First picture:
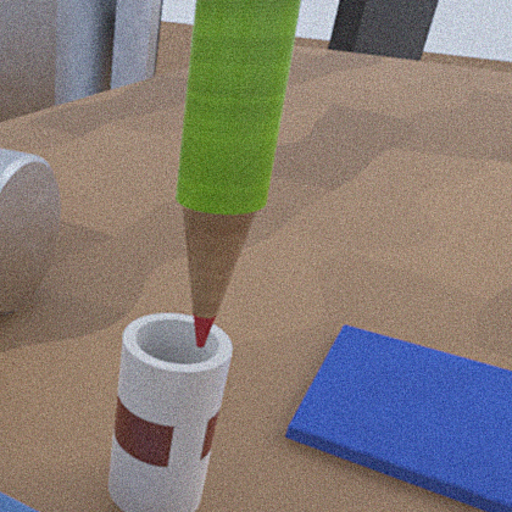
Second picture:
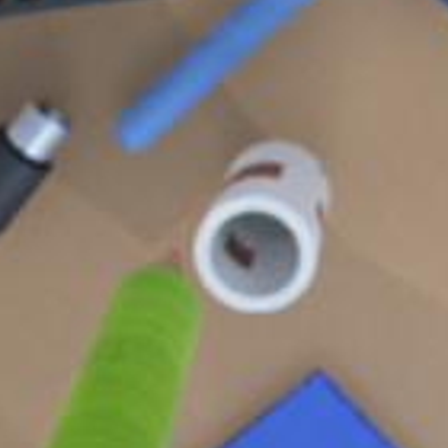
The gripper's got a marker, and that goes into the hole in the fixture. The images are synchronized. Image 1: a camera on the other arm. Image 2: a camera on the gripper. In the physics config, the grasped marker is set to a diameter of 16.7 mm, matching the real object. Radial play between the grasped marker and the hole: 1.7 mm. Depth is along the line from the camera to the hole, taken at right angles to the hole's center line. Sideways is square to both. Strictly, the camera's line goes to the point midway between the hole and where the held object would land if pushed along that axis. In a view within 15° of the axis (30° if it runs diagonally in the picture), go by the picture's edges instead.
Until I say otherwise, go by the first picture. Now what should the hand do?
Swing the marker's rear end 3° toward the camera, pivoting on its leading end. Shift the marker 0.005 m left and 0.015 m away from the camera. Then guide it straight in.
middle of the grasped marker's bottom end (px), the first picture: x=200, y=345
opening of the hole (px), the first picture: x=176, y=340
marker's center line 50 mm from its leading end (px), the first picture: x=233, y=102
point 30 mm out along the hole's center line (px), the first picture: x=194, y=225
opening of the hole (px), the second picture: x=254, y=254
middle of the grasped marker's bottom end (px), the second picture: x=174, y=253
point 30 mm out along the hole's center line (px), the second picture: x=237, y=304
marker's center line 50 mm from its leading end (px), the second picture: x=142, y=345
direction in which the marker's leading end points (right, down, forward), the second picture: [0.00, -0.36, 0.93]
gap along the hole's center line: 0.009 m
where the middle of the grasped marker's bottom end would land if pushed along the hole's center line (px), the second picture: x=181, y=239
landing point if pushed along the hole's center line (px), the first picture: x=194, y=380

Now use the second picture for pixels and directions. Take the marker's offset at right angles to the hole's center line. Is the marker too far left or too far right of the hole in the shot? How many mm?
Left, 16 mm
